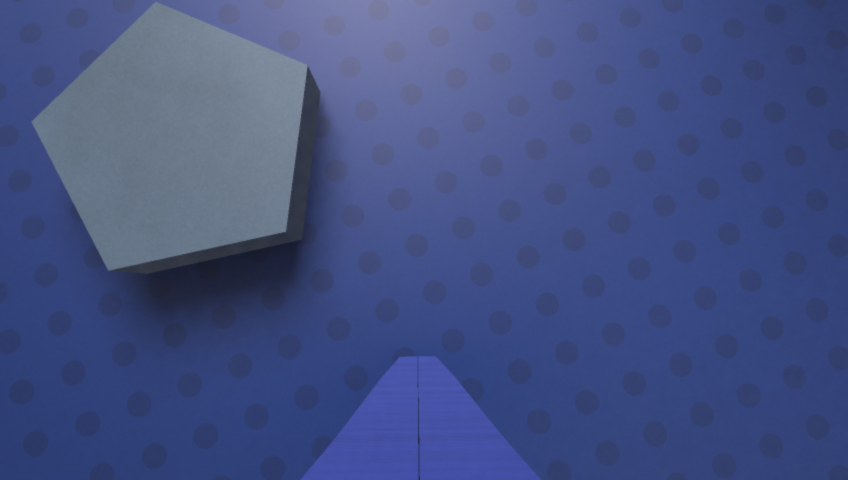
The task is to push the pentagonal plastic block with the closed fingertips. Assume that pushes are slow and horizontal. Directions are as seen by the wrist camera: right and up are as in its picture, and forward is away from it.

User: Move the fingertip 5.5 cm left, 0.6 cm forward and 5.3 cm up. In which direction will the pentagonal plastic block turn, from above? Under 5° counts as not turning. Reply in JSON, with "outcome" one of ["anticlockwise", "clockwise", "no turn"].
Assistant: {"outcome": "no turn"}
